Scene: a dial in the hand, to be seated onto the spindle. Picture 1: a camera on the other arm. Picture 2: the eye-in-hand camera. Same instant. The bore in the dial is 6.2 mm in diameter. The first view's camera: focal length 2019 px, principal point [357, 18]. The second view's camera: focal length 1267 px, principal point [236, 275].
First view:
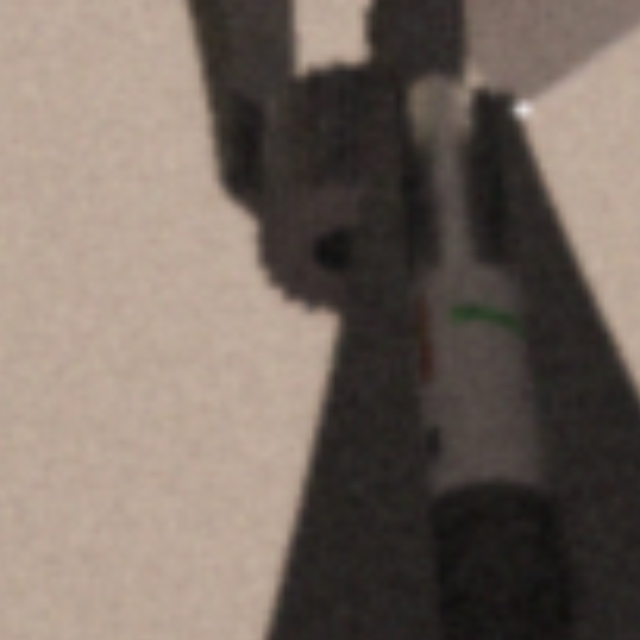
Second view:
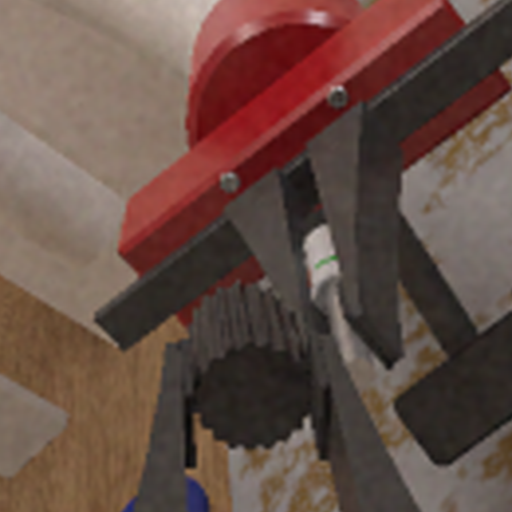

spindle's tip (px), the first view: [436, 100]
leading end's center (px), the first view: [341, 251]
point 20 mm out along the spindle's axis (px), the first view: [424, 2]
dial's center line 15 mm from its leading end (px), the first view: [343, 165]
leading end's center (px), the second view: [242, 333]
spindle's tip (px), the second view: [357, 375]
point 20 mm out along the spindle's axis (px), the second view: [371, 433]
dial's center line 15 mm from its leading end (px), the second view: [250, 374]
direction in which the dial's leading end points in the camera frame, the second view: [-0.07, -0.38, 0.92]
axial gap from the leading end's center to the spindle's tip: 0.7 mm
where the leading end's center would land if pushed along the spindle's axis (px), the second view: [242, 331]
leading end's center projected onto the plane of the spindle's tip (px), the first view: [341, 255]
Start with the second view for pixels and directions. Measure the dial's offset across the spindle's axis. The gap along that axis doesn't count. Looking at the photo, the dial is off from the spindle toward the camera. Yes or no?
Yes
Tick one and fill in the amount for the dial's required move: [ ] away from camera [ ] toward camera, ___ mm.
Away from camera, 10.8 mm
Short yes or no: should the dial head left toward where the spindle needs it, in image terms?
No
